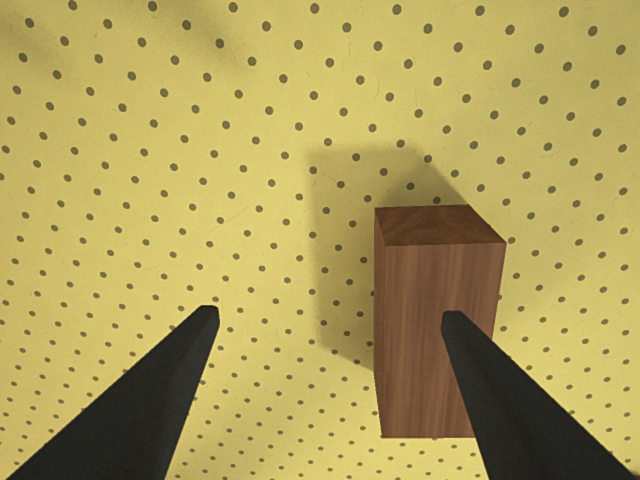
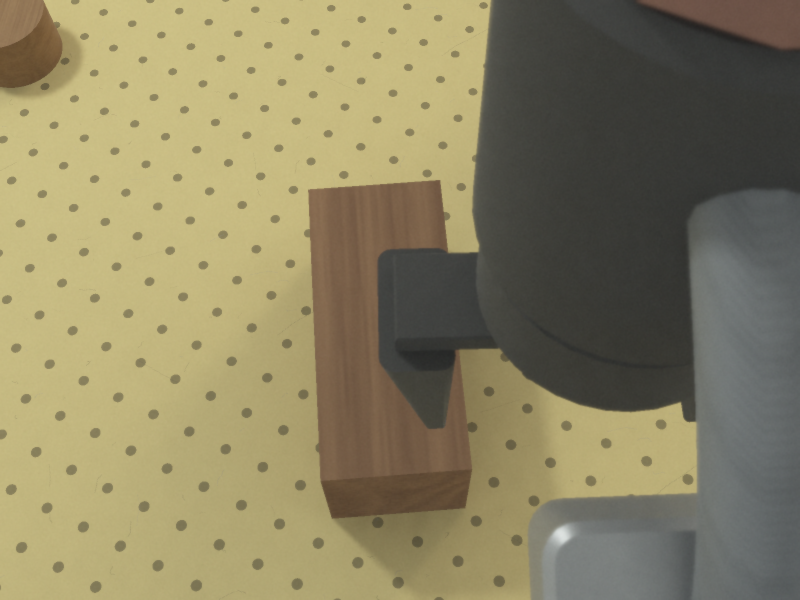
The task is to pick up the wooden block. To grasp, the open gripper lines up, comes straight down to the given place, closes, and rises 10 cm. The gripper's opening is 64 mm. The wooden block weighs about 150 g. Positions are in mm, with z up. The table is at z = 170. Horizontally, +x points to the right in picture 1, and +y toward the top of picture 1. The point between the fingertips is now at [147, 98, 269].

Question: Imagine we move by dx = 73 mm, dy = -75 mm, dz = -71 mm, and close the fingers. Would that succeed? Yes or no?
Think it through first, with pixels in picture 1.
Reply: Open fingertips: [408, 360] and [531, 363]
Their height above the table: 28 mm
Way in: a finger hits the wooden block at [414, 383].
Answer: No
